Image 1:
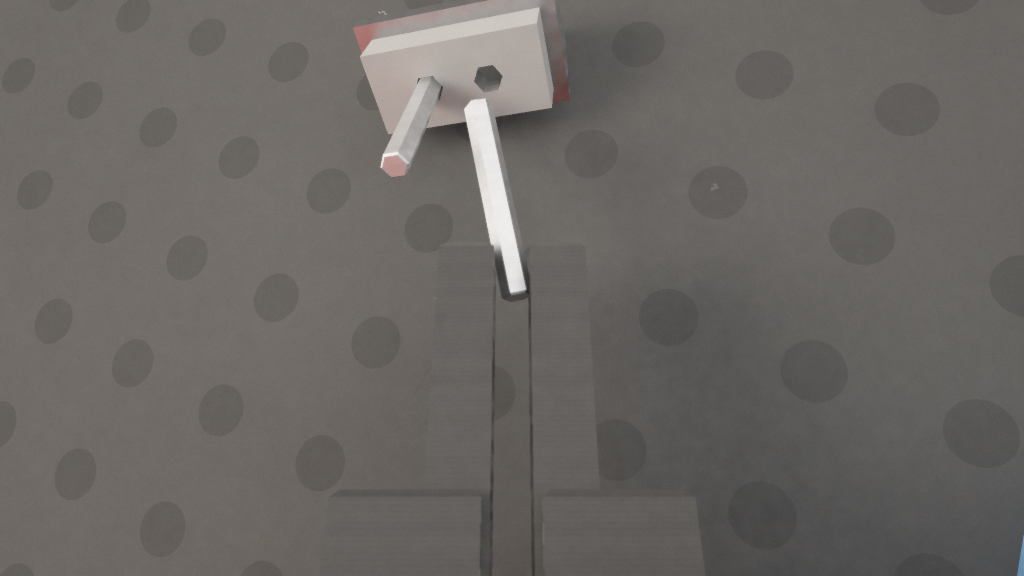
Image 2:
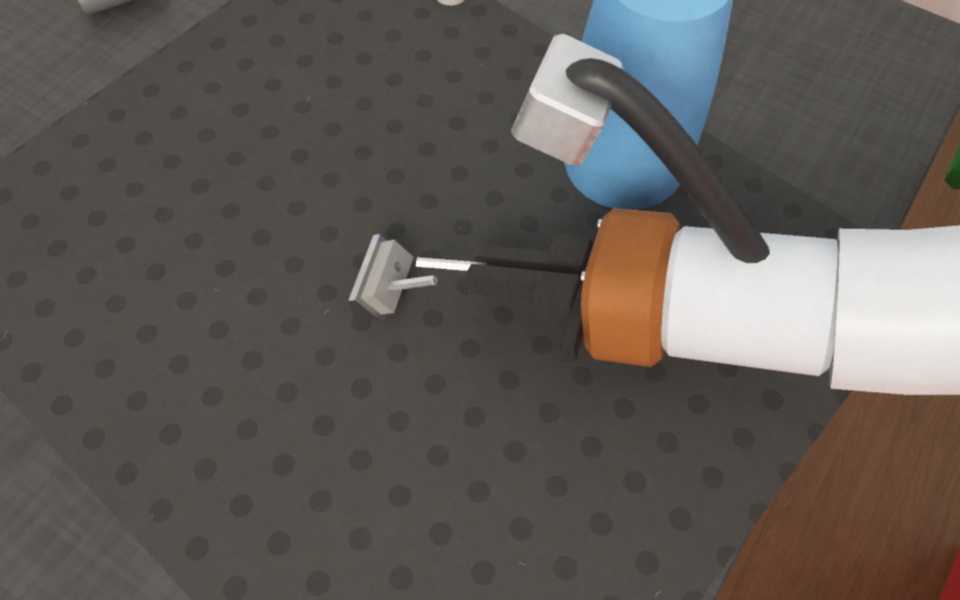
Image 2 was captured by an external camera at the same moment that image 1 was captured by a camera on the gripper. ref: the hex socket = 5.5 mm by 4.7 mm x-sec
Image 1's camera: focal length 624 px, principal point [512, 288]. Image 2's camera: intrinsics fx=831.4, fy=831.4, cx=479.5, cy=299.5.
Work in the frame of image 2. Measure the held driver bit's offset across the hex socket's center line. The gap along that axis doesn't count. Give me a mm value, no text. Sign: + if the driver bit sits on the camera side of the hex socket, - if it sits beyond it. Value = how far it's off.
0.7
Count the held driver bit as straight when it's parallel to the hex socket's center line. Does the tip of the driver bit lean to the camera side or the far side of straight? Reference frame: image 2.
It leans to the camera side, by 33°.
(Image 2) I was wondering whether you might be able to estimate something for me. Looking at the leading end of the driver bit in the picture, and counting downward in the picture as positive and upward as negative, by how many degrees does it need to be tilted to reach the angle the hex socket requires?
+13°
